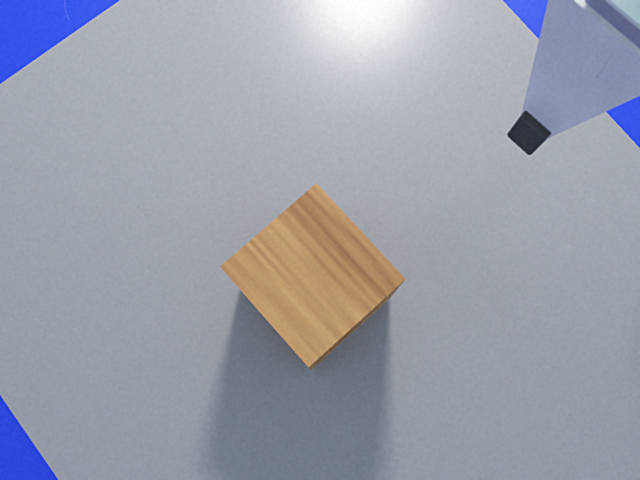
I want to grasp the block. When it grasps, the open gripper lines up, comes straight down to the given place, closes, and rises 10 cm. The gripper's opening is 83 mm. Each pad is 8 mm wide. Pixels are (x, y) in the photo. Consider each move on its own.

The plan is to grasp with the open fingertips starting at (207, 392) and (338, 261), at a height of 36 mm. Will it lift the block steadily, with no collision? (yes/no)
no

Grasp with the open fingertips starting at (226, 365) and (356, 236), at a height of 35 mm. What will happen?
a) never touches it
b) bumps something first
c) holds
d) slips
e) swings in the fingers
c

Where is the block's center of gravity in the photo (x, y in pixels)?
(313, 284)

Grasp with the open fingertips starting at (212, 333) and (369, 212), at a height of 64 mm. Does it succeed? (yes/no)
yes

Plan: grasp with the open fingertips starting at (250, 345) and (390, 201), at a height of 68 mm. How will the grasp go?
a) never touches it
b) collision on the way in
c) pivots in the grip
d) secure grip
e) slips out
d

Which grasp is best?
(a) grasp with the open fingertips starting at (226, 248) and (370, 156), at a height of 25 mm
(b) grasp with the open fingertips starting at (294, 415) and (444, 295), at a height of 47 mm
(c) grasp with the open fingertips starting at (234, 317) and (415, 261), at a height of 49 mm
(c)
